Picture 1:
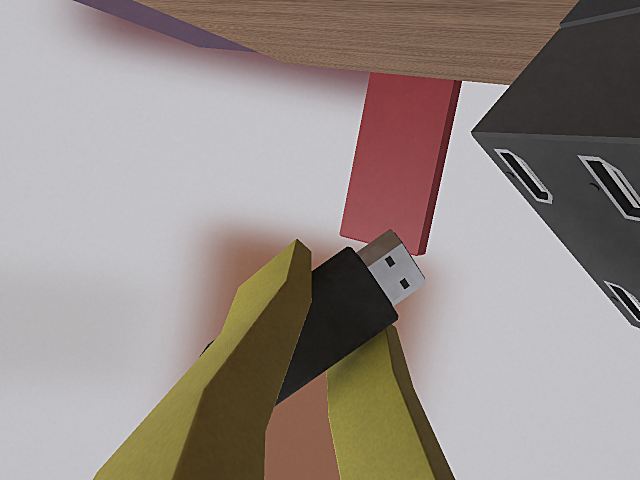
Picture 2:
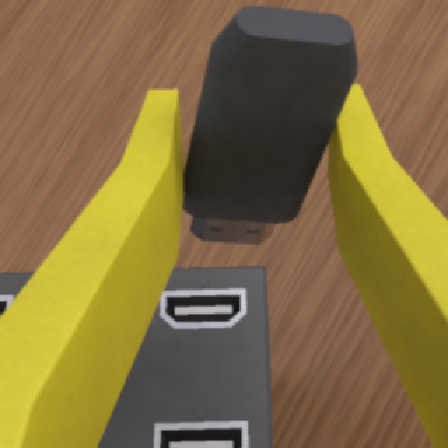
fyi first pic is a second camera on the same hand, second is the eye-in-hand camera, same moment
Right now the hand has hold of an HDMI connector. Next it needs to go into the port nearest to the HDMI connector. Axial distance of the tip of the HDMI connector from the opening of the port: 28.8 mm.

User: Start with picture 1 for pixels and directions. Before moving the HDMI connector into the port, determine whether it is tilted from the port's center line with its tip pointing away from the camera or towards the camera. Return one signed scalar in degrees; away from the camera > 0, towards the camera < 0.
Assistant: -1
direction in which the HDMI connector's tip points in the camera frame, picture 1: [0.82, -0.58, 0.01]
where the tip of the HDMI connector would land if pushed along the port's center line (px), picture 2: [235, 287]
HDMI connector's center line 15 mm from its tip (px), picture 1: [351, 298]
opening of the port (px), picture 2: [203, 308]
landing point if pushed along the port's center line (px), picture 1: [497, 154]
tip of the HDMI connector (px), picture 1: [410, 257]
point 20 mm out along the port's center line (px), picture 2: [195, 274]
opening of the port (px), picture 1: [526, 176]
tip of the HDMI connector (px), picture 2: [230, 231]

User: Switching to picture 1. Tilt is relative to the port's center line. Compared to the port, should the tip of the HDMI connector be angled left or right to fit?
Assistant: Left.

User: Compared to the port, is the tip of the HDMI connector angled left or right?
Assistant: Right.
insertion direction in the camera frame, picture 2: [0.01, 0.58, 0.82]
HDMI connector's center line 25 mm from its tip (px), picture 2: [258, 144]
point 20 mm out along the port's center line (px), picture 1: [466, 248]

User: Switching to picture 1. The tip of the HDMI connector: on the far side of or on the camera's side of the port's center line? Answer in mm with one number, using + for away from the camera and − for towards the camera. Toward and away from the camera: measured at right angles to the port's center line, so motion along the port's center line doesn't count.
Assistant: 0

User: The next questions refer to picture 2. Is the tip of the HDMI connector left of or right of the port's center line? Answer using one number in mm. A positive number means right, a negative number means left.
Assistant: 7

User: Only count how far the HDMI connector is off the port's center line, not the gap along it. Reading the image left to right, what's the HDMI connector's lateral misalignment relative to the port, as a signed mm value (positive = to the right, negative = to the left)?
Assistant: +7 mm

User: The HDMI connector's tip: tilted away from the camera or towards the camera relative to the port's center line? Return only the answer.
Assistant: towards

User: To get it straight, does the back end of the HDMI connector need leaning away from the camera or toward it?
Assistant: Toward the camera
